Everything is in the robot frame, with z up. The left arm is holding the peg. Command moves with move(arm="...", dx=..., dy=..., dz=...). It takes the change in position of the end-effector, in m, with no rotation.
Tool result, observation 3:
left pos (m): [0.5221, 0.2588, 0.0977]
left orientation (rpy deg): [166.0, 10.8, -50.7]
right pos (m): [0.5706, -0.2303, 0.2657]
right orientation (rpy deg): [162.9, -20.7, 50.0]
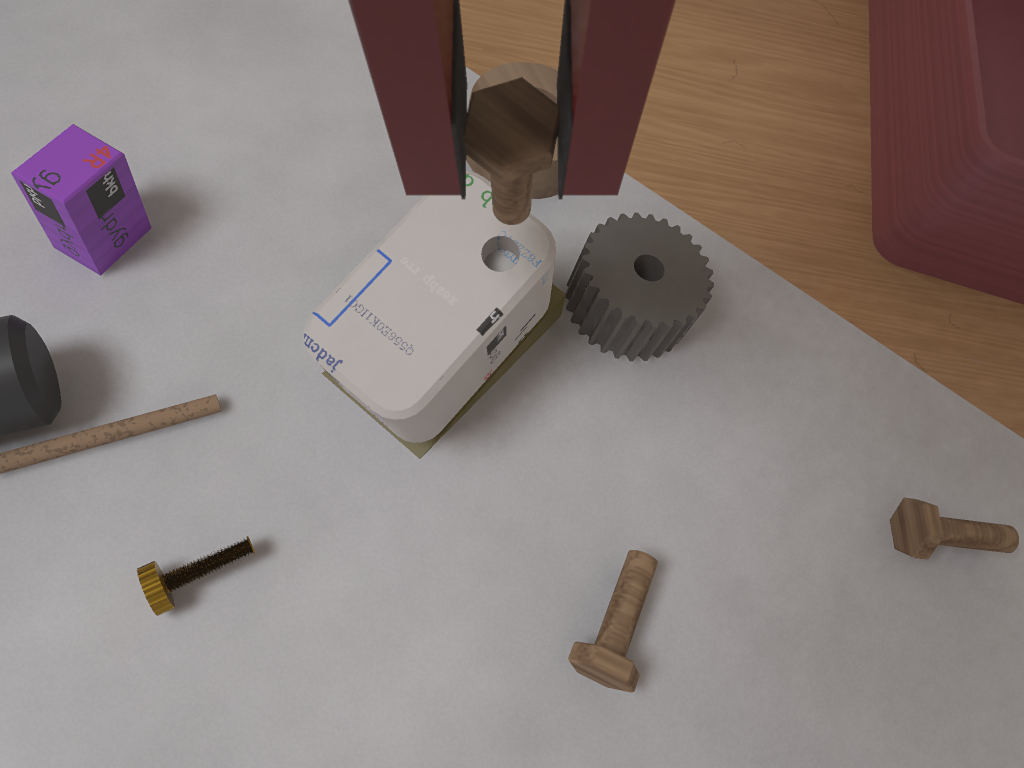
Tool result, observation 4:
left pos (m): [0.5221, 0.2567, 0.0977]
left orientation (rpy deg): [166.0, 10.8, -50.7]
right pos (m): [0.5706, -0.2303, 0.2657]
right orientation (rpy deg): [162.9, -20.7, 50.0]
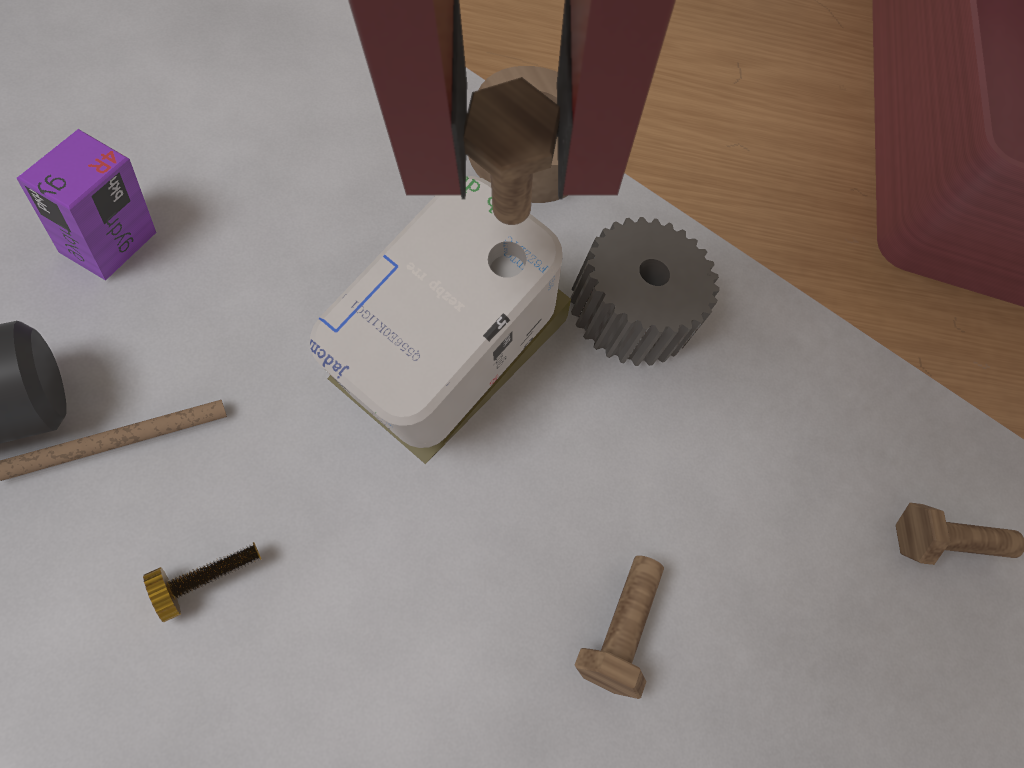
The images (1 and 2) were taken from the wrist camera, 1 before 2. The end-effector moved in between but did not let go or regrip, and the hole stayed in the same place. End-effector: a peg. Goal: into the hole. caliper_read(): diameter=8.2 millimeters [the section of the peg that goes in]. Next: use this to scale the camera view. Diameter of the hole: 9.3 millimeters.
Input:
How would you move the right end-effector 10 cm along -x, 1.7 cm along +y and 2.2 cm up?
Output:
move(arm="right", dx=-0.1000, dy=0.0170, dz=0.0220)

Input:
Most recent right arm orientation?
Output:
[162.9, -20.7, 50.0]
